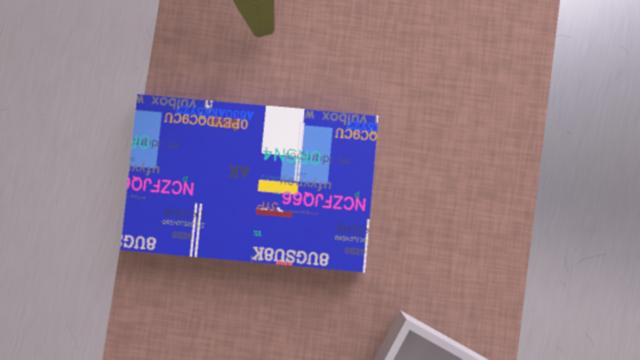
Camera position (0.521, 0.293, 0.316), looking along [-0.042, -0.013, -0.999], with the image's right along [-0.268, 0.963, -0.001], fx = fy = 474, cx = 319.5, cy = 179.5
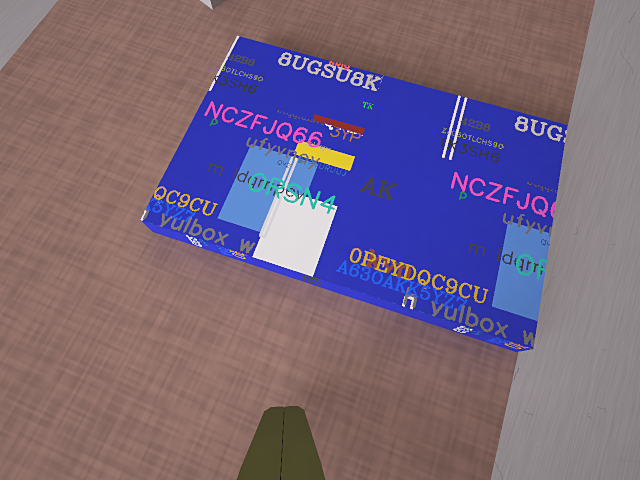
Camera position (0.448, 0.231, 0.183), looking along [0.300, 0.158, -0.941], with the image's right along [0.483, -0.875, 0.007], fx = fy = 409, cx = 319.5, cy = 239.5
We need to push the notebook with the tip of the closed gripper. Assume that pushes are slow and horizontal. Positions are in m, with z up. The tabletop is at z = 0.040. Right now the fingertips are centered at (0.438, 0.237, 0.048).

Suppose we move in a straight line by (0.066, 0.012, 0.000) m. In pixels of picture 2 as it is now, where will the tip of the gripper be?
(349, 218)

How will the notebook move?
It slides along with almost no turn.
